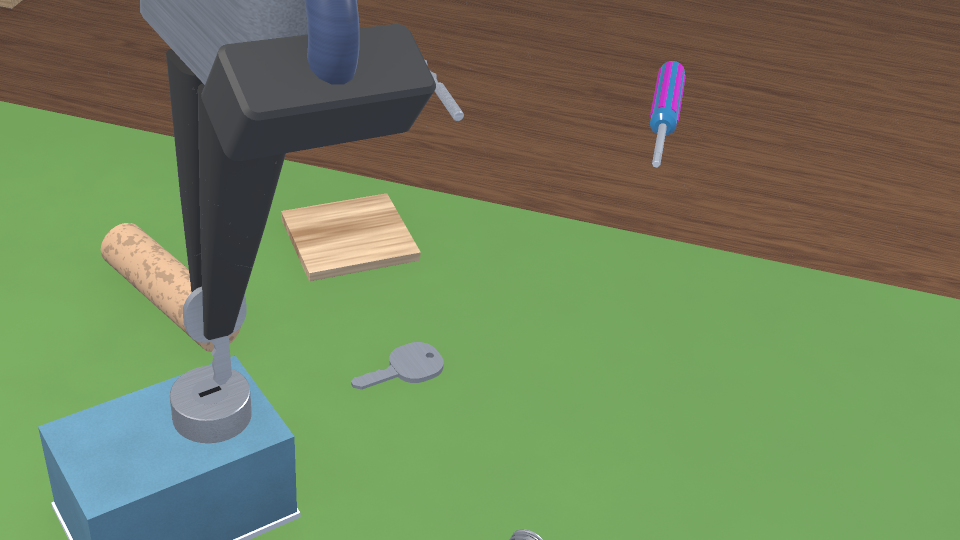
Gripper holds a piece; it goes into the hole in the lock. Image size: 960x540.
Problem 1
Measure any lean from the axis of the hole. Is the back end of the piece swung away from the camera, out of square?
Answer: Yes
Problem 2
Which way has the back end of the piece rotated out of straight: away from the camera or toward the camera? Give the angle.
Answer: Away from the camera, 5.8°
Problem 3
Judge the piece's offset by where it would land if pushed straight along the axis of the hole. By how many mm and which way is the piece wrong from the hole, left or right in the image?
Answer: 4.8 mm right
